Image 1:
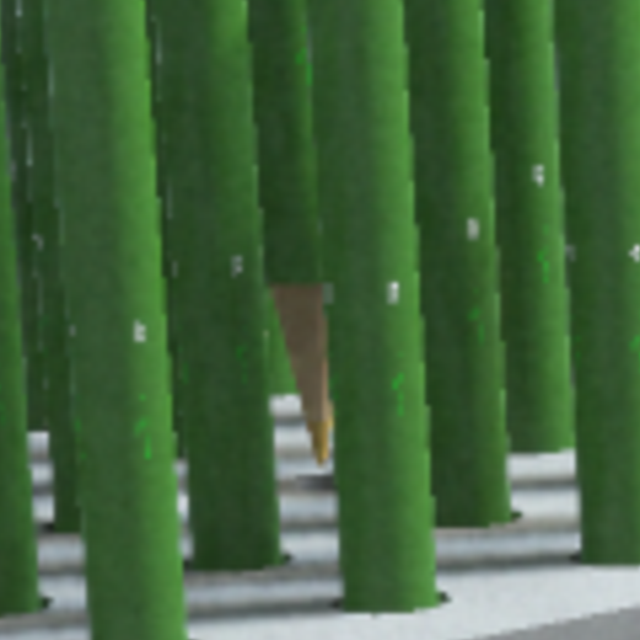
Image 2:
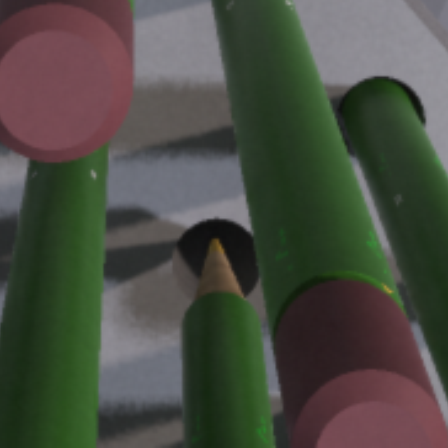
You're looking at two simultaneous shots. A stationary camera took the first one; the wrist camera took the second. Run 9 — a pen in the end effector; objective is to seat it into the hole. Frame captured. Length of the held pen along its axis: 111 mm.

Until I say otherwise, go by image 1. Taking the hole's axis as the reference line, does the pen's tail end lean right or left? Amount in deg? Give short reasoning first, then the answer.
Leading end at (321, 466)
30 mm back along its center line: (293, 149)
If it were straight, that would be at (301, 147)
The difference has a component of 8.2 px left
At about 10.93 px/mm, that's 8.2 / 10.93 = 0.8 mm
Its tail end leans asin(0.8 / 30) = 2° that way, so its leading end points right
Answer: 2° left
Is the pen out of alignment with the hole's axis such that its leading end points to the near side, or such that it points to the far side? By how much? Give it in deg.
1° to the far side
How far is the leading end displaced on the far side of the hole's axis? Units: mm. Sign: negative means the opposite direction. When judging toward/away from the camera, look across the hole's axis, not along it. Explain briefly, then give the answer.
Image 1: leading end at (321, 466), hole at (321, 483)
Image 2: leading end at (214, 242), hole at (216, 263)
Let g be the gap along the axis, d the offset away from image 1's camera, and s the offset to the right in image 1
s ≈ 0.2 mm
In image 1 it looks 1.6 mm out along the axis: 0.98 g + 0.19 d = 1.6
In image 2 it looks -2.1 mm out along the axis: 0.43 g - 0.9 d - 0.03 s = -2.1
Solving: g = 1.1 mm, d = 2.8 mm
Answer: 2.8
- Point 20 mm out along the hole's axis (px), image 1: (307, 270)
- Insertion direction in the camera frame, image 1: [0.07, 0.98, 0.17]
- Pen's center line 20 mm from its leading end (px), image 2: (221, 342)
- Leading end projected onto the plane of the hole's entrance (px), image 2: (214, 237)
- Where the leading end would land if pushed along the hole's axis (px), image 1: (322, 477)
